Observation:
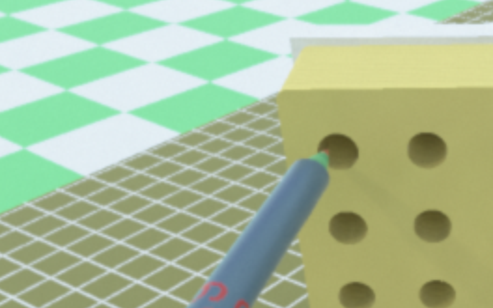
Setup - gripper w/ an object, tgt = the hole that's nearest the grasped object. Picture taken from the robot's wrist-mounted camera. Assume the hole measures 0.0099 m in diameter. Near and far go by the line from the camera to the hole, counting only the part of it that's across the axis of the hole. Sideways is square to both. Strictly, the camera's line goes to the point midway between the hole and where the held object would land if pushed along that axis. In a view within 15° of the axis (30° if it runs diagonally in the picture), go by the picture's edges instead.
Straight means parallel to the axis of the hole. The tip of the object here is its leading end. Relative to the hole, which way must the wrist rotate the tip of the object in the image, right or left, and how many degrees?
Left, 7.1 degrees
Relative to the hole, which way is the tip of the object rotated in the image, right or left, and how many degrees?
Right, 7.1 degrees
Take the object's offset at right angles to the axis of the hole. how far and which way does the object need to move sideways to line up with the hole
2.6 mm right
